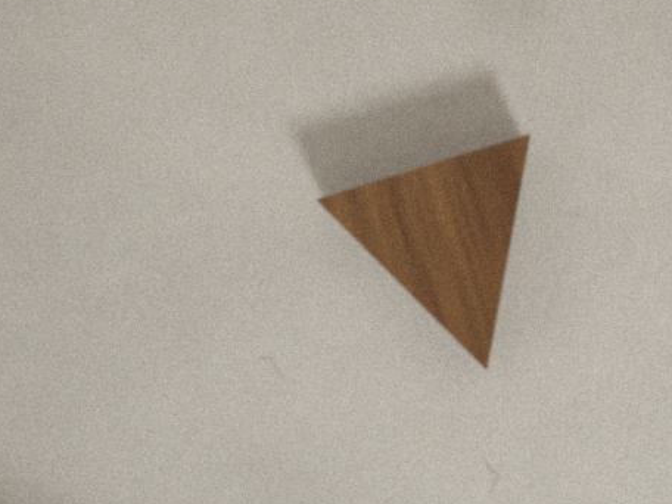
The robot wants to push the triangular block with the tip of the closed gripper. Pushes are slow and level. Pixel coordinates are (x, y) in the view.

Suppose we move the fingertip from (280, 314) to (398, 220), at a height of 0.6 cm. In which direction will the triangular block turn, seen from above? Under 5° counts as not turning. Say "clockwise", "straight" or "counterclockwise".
clockwise
